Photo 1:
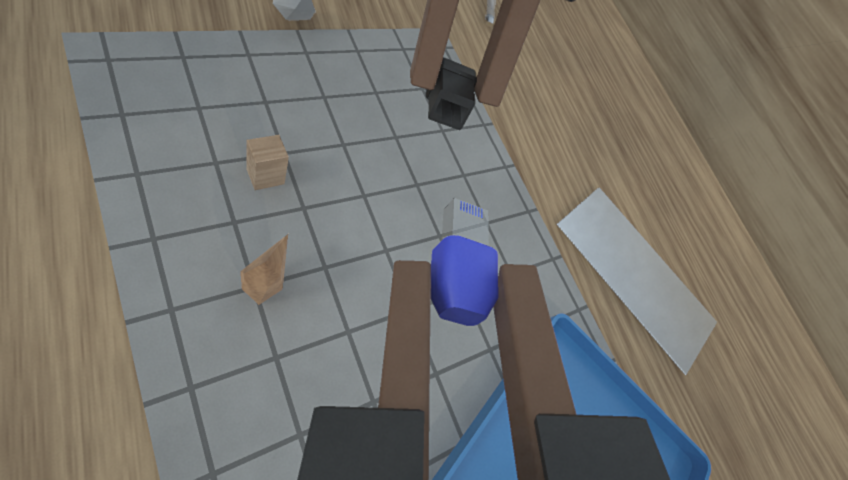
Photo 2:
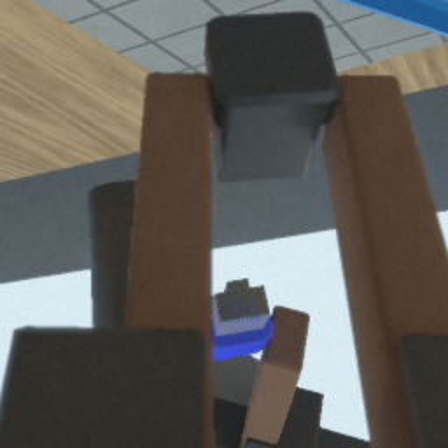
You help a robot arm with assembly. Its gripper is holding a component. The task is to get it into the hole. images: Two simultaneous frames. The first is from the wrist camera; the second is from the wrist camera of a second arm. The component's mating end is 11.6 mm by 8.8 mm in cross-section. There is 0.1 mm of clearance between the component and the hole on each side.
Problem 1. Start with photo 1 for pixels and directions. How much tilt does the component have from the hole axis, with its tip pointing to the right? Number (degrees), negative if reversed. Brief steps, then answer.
Tip at (465,209)
30 mm back along its center line: (463,299)
If it were straight, that would be at (470,292)
The difference has a component of 7.2 px to the left
At about 3.89 px/mm, that's 7.2 / 3.89 = 1.9 mm
Its rear end leans asin(1.9 / 30) = 4° that way, so its tip points to the right
=> +4

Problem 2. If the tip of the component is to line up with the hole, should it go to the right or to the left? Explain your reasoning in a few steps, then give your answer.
Tip at (465,209), hole at (451,110)
Gap along the axis ≈ 59.6 mm
Pushed straight in, it lands at (460,102)
Its miss has a component of 8.8 px to the right
Scale that way ≈ 2.55 px/mm
Offset = 8.8 / 2.55 = 3.5 mm
=> left

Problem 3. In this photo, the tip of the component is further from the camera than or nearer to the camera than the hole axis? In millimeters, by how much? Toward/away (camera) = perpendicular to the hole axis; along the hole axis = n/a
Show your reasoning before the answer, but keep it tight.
Photo 1: tip at (465,209), hole at (451,110)
Photo 2: tip at (242,303), hole at (256,142)
Let g be the gap along the axis, d the offset away from photo 1's camera, and s the offset to the right in photo 1
s ≈ 3.5 mm
In photo 1 it looks 28.6 mm out along the axis: 0.53 g + 0.85 d - 0.02 s = 28.6
In photo 2 it looks 36.2 mm out along the axis: 0.55 g - 0.82 d + 0.15 s = 36.2
Solving: g = 59.7 mm, d = -3.5 mm
=> nearer, 3.5 mm

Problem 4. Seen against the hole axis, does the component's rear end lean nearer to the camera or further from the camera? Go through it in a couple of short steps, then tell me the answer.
If it were straight, the component would be seen about 45° from end-on
It's seen about 52° from end-on
Its rear end leans 52 - 45 = 7° further from the camera, so its tip points nearer to the camera
=> further
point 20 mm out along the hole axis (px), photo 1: (452,140)
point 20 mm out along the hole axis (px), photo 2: (247,200)
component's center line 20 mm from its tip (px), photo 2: (234,323)
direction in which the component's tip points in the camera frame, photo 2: [0.03, -0.52, -0.85]
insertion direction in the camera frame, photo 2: [0.02, -0.64, -0.77]
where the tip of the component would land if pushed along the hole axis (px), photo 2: (270,165)

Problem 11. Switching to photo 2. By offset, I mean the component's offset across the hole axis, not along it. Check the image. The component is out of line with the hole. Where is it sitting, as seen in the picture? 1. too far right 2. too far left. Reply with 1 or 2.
1
